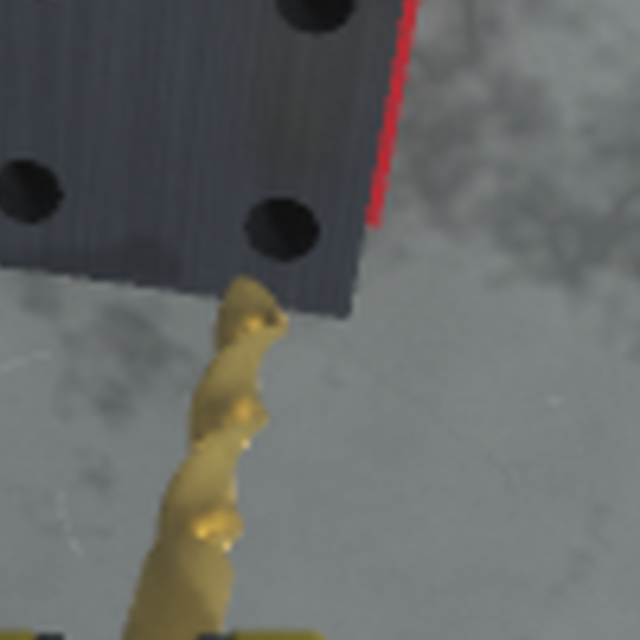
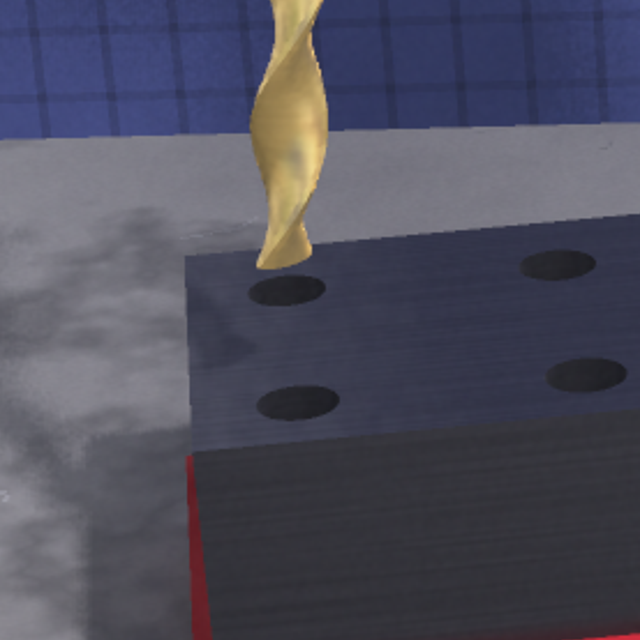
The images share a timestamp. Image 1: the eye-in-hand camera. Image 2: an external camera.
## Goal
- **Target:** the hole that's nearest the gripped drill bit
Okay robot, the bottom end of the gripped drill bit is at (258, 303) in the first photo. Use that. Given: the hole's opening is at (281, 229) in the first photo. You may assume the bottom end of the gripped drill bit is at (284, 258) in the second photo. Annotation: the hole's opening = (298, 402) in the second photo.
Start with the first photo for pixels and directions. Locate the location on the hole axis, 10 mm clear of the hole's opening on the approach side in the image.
(272, 276)

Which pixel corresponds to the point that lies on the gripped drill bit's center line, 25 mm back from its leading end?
(228, 418)

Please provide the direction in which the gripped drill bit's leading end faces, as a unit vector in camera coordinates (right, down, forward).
[0.16, -0.65, 0.75]

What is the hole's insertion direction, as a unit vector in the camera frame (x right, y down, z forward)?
[0.15, -0.74, 0.66]

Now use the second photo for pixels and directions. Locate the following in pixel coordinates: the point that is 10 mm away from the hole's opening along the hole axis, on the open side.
(289, 314)

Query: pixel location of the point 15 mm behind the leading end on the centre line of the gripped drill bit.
(289, 119)

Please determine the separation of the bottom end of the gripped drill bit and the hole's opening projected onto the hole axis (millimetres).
15.8

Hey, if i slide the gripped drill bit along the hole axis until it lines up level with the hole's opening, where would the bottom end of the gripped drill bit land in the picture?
(297, 399)

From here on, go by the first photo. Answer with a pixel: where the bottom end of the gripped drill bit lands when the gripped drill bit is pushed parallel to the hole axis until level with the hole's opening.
(273, 228)

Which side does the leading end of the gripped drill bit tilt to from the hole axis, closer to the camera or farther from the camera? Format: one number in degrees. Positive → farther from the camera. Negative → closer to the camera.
7

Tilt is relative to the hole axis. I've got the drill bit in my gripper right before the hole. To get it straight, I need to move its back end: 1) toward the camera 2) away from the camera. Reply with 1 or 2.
2

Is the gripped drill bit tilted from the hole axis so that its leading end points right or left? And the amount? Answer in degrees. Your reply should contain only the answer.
1° right
